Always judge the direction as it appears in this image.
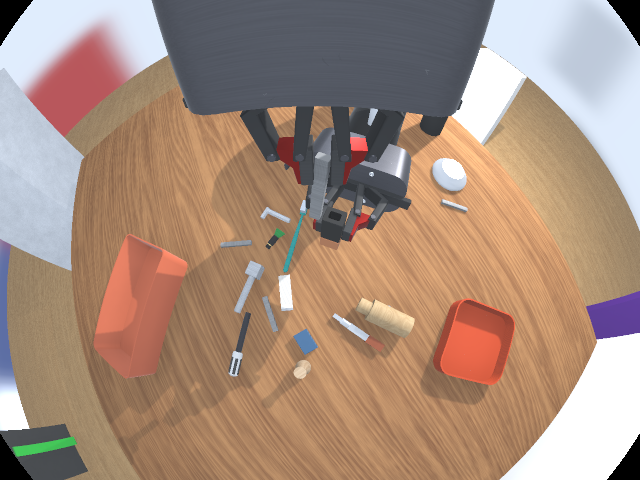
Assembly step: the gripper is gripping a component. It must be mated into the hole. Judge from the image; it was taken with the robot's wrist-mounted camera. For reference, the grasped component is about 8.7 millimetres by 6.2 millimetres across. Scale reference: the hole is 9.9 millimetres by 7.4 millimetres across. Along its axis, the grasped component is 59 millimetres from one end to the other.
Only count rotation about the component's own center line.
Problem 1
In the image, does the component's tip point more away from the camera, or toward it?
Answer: away
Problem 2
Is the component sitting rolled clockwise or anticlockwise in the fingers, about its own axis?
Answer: clockwise
